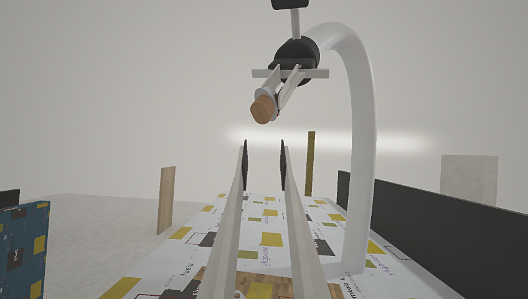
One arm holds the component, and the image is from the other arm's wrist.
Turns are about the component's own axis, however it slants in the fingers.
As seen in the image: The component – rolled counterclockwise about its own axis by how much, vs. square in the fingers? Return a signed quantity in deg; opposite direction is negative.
21
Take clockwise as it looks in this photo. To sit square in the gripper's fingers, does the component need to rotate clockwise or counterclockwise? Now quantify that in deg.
Clockwise, 21 degrees
